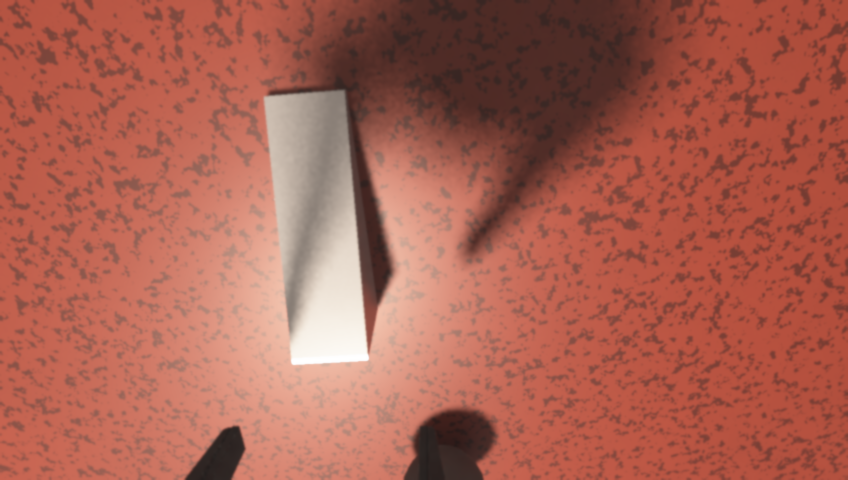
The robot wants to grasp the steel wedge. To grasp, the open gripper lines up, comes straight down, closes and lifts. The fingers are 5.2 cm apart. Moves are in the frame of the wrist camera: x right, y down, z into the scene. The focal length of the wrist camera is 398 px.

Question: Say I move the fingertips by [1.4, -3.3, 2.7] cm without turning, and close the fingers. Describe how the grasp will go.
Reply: A finger hits the steel wedge on the way in.

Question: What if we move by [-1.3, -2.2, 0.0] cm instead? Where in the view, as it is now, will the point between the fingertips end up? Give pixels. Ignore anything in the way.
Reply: [288, 362]

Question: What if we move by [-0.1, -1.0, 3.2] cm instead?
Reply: [347, 367]
